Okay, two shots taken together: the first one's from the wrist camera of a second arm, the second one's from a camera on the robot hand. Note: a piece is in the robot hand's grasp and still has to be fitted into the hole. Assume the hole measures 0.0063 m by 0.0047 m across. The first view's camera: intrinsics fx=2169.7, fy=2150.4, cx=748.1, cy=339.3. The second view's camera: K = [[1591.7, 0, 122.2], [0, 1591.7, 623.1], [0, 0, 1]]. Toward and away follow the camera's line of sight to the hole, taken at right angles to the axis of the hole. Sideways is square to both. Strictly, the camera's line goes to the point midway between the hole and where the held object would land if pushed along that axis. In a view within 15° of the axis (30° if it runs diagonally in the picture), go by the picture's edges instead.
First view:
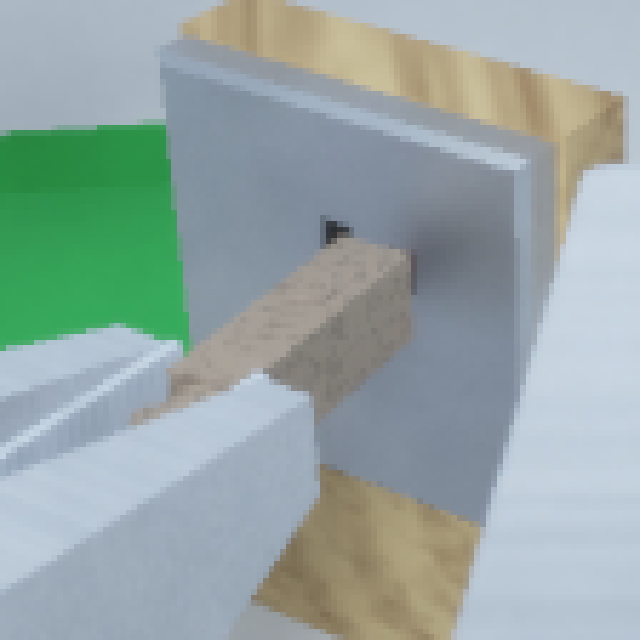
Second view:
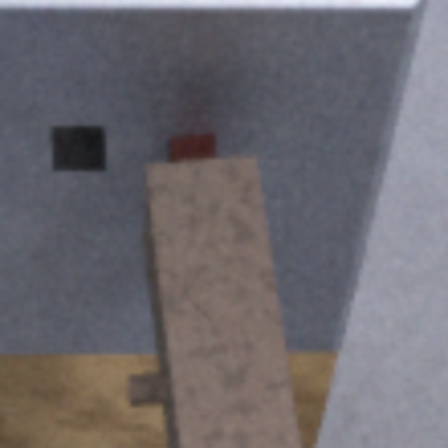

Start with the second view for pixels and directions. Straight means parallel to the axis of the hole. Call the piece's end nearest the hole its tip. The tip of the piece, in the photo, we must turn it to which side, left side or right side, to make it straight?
right
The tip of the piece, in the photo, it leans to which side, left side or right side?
left
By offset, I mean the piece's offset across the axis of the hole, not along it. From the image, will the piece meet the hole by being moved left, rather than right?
Yes
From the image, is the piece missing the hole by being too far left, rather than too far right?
No
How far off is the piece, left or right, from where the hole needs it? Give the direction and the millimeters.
9.8 mm right
